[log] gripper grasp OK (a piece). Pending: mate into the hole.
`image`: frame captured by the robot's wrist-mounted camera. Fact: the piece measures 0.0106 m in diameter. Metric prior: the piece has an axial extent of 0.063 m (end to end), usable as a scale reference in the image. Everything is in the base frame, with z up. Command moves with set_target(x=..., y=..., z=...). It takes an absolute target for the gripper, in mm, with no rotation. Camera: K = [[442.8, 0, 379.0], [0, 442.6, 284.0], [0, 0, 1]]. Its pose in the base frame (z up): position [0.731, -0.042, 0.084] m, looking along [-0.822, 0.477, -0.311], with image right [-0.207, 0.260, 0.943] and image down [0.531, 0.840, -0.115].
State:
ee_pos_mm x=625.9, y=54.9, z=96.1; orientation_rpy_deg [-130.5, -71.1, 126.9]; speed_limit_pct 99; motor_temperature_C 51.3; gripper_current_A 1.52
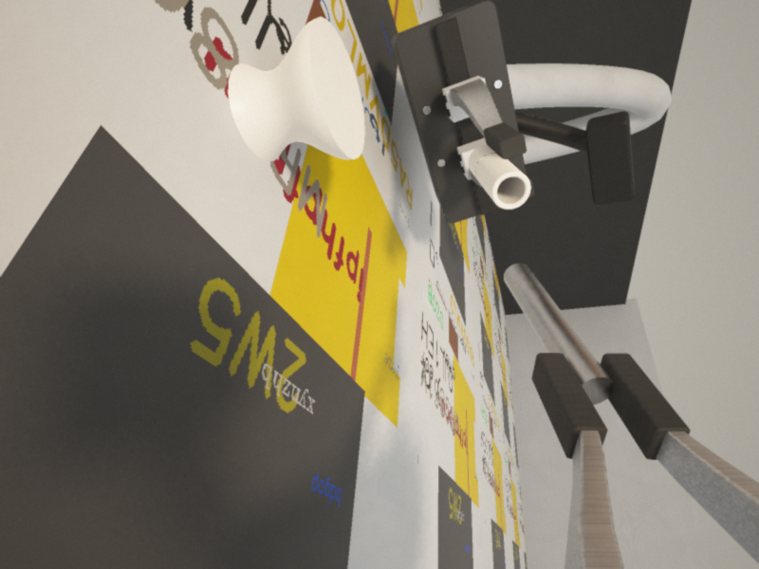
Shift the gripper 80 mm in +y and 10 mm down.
set_target(x=625.9, y=134.9, z=86.1)
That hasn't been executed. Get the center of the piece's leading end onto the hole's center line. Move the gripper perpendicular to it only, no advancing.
set_target(x=624.8, y=24.9, z=100.6)
